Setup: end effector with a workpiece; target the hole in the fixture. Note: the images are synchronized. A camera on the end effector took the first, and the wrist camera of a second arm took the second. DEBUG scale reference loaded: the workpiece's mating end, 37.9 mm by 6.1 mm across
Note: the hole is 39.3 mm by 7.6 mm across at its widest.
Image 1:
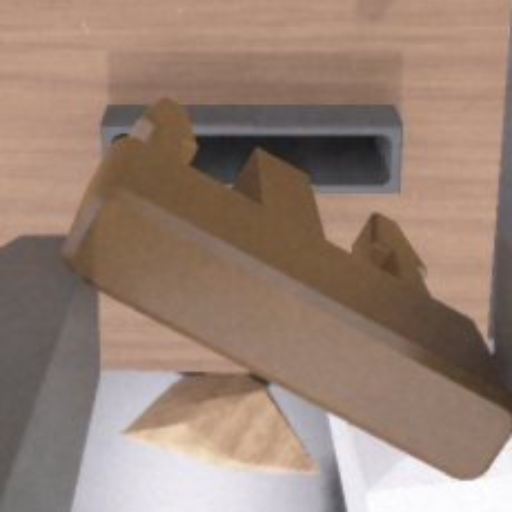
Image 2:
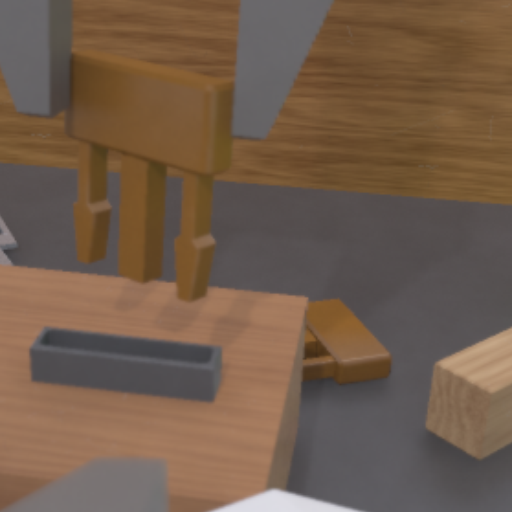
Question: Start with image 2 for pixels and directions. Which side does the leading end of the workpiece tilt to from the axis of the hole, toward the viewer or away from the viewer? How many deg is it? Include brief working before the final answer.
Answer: Leading end at [139, 277]
30 mm back along its center line: [144, 144]
If it were straight, that would be at [139, 147]
The difference has a component of 3.5 px away from the viewer
At about 1.55 px/mm, that's 3.5 / 1.55 = 2.3 mm
Its tail end leans asin(2.3 / 30) = 4° that way, so its leading end points toward the viewer
Final answer: toward, 4°
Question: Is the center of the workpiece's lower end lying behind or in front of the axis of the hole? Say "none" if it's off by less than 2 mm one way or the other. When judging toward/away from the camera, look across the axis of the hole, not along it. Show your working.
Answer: Image 2: leading end at [139, 277], hole at [126, 346]
Image 1: leading end at [270, 180], hole at [250, 159]
Let g be the gap along the axis, d the offset away from image 2's camera, and s the offset to the right in image 2
s ≈ 3.1 mm
In image 2 it looks 15.3 mm out along the axis: 0.87 g + 0.49 d = 15.3
In image 1 it looks 2.6 mm out along the axis: 0.35 g - 0.91 d - 0.21 s = 2.6
Solving: g = 16.1 mm, d = 2.6 mm
Final answer: behind
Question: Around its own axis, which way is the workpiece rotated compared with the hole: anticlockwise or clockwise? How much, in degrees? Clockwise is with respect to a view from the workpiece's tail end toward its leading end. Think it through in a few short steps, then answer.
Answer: Across its leading end, its midline runs from [85, 256] to [198, 299]
Matched to the hole, that would run from [65, 267] to [215, 286]
So it's rolled about 29° clockwise
Final answer: clockwise, 29°
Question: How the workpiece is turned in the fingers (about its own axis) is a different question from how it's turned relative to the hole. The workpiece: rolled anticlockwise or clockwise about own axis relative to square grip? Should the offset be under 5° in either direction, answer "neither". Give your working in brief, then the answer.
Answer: Across its leading end, its midline runs from [85, 256] to [198, 299]
Square in the fingers, that would run from [65, 267] to [215, 286]
So it's rolled about 29° clockwise
Final answer: clockwise
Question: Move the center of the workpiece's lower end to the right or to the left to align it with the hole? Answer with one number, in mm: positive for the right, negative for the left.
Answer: -3.1
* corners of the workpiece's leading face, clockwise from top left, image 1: [162, 94], [400, 224], [374, 264], [139, 136]
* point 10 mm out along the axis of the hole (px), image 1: [251, 186]
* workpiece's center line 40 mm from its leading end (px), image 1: [289, 311]
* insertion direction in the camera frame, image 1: [0.06, -0.29, 0.96]
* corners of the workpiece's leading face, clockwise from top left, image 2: [75, 259], [95, 253], [207, 295], [189, 303]
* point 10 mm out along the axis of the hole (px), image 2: [126, 307]
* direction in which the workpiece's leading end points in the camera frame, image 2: [-0.08, 0.92, 0.39]
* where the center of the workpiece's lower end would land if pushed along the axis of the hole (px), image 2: [140, 340]
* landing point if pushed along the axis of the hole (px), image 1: [267, 137]
